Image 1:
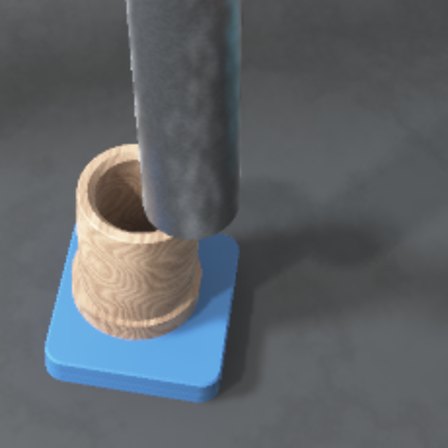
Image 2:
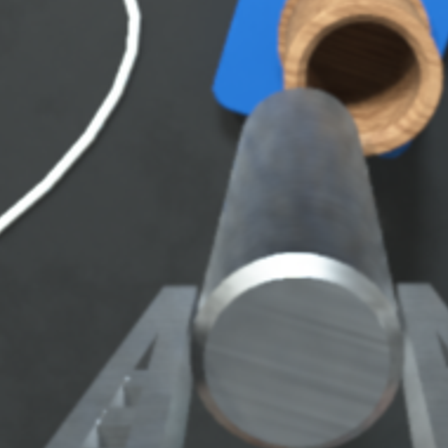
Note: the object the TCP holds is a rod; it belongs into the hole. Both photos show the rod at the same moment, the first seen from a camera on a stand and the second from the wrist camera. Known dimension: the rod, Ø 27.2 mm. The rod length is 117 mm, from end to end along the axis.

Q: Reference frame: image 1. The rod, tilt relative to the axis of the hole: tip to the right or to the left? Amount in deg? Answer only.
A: Right, 5°
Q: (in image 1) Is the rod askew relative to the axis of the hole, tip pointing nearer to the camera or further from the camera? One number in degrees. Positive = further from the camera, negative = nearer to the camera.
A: 1
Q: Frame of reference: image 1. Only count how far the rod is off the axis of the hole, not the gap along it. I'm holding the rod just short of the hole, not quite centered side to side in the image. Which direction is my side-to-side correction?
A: Leftward.
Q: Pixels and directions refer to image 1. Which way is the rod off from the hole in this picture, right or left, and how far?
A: Right, 15.0 mm
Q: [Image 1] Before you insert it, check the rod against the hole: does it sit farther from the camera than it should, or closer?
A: Closer
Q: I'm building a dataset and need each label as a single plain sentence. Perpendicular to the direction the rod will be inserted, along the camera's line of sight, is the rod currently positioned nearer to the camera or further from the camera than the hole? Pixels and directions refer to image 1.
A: It is positioned nearer to the camera.
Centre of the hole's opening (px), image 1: (140, 191)
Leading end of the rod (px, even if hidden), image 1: (191, 204)
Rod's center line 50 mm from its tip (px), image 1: (187, 87)
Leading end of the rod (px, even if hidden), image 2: (300, 144)
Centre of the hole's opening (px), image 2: (363, 80)
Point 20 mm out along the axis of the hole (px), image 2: (368, 104)
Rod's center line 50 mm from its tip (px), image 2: (299, 208)
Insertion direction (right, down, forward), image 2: [-0.03, -0.34, 0.94]
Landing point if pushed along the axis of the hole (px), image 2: (300, 130)
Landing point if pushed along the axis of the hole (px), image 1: (189, 227)
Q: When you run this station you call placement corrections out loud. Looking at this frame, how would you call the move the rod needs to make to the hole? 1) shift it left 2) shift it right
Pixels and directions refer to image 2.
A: 2
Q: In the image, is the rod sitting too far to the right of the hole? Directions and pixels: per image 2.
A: No
